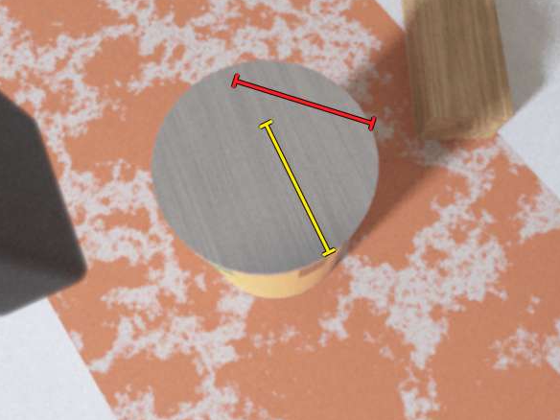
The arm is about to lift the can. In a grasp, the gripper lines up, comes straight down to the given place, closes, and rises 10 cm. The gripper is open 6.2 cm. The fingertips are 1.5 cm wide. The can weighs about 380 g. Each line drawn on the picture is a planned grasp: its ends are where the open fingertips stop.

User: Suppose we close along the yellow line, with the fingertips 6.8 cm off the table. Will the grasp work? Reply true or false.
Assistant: false
